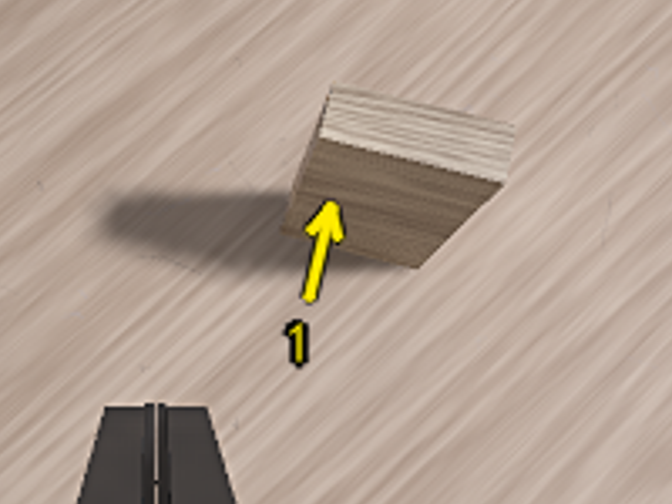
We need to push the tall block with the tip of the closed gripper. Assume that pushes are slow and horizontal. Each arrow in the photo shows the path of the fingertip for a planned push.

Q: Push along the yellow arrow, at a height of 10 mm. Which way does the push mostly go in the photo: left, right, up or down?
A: up

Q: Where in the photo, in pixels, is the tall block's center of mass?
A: (380, 187)

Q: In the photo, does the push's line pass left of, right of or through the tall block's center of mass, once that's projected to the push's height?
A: Left of it

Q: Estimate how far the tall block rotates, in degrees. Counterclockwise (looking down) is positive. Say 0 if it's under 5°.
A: -31
